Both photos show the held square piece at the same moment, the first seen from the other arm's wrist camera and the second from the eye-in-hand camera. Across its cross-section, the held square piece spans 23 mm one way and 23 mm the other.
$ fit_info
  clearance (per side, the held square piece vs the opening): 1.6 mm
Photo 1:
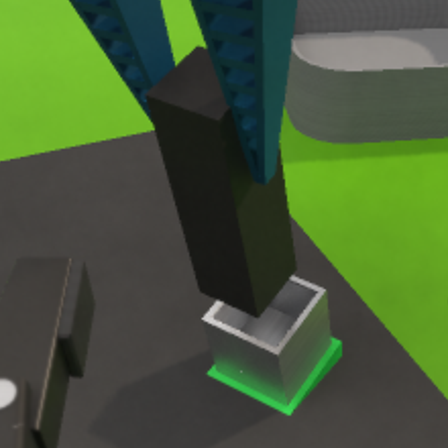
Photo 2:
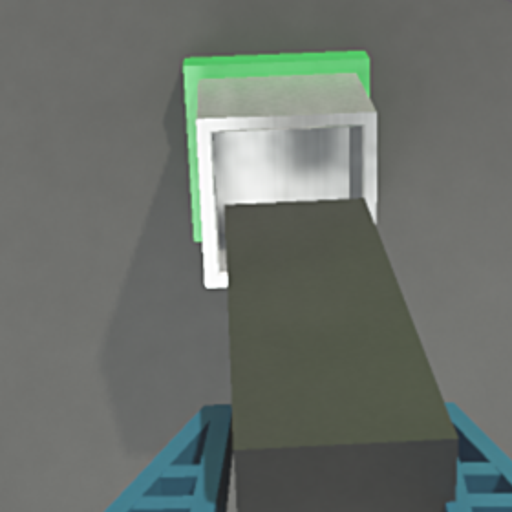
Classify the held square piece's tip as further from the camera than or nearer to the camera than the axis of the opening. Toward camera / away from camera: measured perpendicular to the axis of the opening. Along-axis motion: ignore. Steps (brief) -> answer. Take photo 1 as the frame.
Photo 1: tip at (248, 280), opening at (264, 304)
Photo 2: tip at (296, 266), opening at (289, 201)
Let g be the gap along the axis, d the offset away from photo 1's camera, and s the offset to the right in photo 1
s ≈ -3.6 mm
In photo 1 it looks 8.6 mm out along the axis: 0.63 g + 0.78 d + 0.01 s = 8.6
In photo 2 it looks 10.8 mm out along the axis: 0.32 g - 0.79 d - 0.52 s = 10.8
Solving: g = 18.4 mm, d = -3.8 mm
Final answer: Nearer
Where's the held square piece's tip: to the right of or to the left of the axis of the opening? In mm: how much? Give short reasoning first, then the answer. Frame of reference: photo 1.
Tip at (248, 280), opening at (264, 304)
Gap along the axis ≈ 18.5 mm
Pushed straight in, it lands at (255, 315)
Its miss has a component of 10.5 px to the left
Scale that way ≈ 2.91 px/mm
Offset = 10.5 / 2.91 = 3.6 mm
Final answer: Left, 3.6 mm
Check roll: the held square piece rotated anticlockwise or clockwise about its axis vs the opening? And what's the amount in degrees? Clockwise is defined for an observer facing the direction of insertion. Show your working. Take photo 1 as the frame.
Across its tip, its midline runs from (219, 268) to (278, 293)
Matched to the opening, that would run from (219, 268) to (278, 293)
So it's rolled about 0°
Final answer: 0°
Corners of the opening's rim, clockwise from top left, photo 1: (253, 265), (316, 292), (275, 346), (211, 316)
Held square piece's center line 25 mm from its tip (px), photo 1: (237, 228)
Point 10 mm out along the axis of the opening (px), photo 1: (260, 286)
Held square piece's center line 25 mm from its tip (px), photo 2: (307, 327)
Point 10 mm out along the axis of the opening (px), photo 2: (292, 220)
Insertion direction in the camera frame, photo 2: [-0.05, -0.41, 0.91]
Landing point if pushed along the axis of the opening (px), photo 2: (289, 229)
